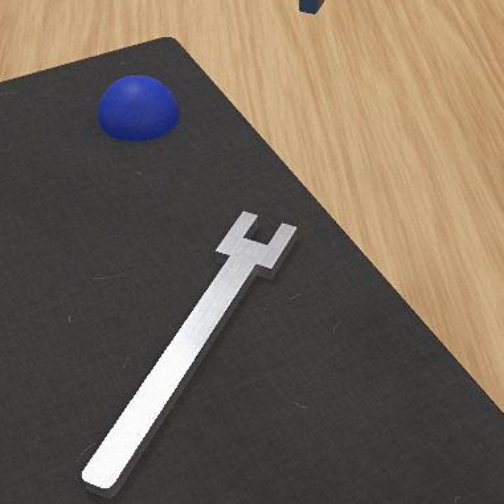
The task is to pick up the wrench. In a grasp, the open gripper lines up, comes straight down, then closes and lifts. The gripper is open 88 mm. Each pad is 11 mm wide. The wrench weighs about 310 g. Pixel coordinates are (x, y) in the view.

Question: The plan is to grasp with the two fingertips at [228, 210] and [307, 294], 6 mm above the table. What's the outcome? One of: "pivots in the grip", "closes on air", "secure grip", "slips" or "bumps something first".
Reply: pivots in the grip
